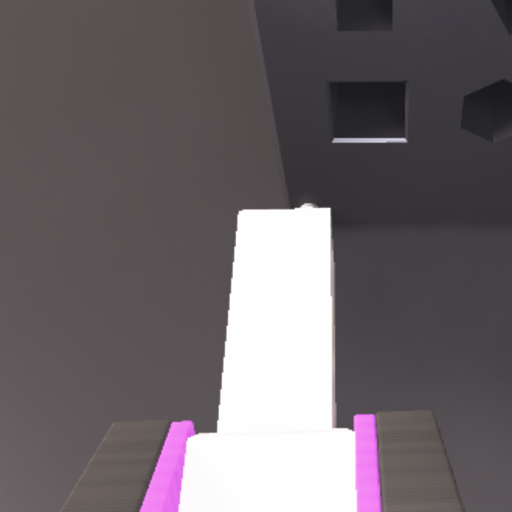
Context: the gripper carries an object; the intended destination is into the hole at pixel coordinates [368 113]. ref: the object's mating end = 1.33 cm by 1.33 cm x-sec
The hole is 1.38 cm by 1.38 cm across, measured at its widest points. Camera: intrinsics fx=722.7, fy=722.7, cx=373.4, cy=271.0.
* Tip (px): (288, 238)
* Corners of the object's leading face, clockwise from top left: (238, 210), (330, 208), (334, 264), (251, 266)
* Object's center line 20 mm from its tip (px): (284, 350)
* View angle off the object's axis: 50°
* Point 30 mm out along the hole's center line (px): (364, 238)
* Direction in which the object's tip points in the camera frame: [-0.04, -0.79, 0.61]
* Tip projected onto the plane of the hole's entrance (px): (305, 88)
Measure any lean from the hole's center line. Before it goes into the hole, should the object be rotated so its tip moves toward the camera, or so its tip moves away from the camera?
It should be rotated so its tip moves toward the camera.
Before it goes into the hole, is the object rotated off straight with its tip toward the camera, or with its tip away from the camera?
It's rotated with its tip away from the camera.
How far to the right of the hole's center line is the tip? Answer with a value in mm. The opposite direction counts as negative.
-12
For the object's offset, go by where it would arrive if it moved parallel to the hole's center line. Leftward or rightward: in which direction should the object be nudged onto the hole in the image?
Rightward
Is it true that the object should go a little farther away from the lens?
Yes
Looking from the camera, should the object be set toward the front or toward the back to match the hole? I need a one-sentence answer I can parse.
It should be set toward the back.
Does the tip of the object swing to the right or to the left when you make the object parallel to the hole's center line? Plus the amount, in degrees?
3° right
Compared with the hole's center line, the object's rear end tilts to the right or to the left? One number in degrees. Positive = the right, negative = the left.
+3
